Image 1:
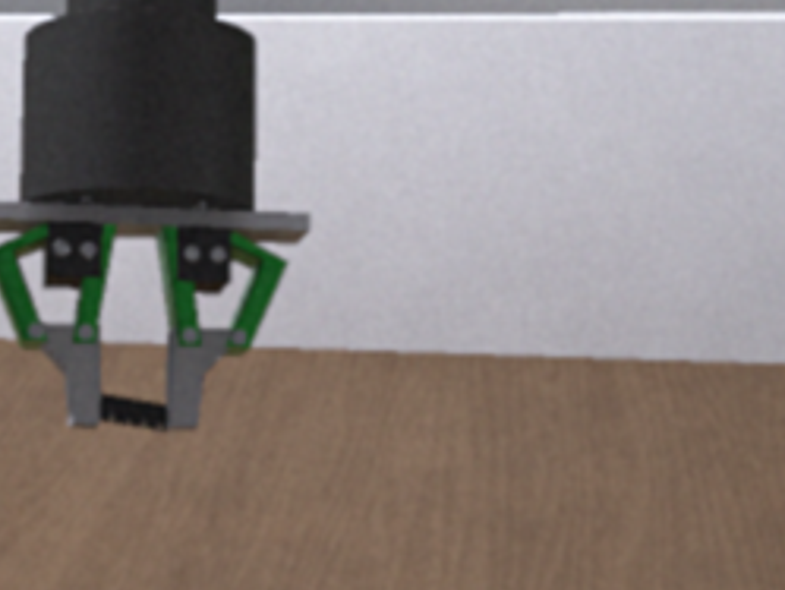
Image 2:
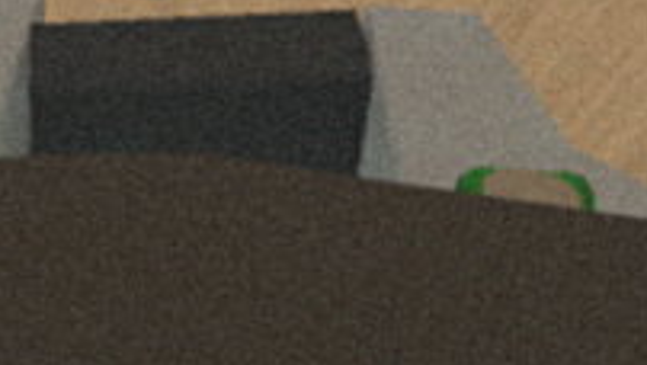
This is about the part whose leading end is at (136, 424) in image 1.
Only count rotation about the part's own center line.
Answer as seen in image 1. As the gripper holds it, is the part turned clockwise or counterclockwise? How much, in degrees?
8 degrees clockwise
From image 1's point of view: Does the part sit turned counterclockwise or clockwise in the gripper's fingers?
clockwise
